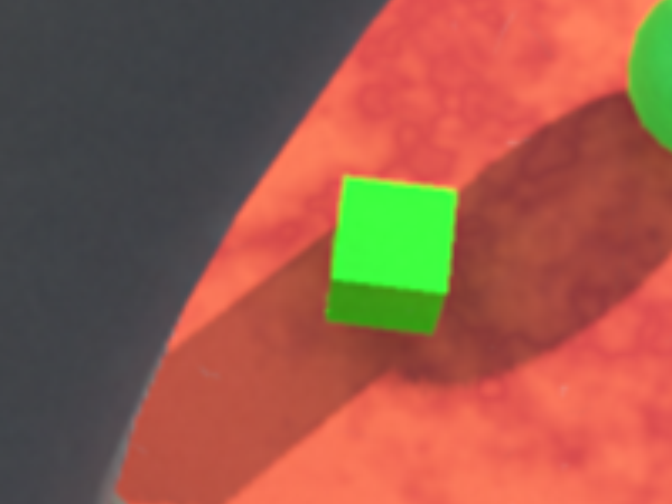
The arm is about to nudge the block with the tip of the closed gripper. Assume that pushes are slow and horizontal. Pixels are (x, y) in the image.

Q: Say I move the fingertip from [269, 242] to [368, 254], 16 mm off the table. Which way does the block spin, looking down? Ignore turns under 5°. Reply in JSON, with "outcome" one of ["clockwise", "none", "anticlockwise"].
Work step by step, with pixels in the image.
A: In the image, it goes mostly right.
The center of mass is at [389, 256].
The push's line passes through the center of mass.
Pushing right, through the center of mass, slides it with almost no turn.
Answer: {"outcome": "none"}
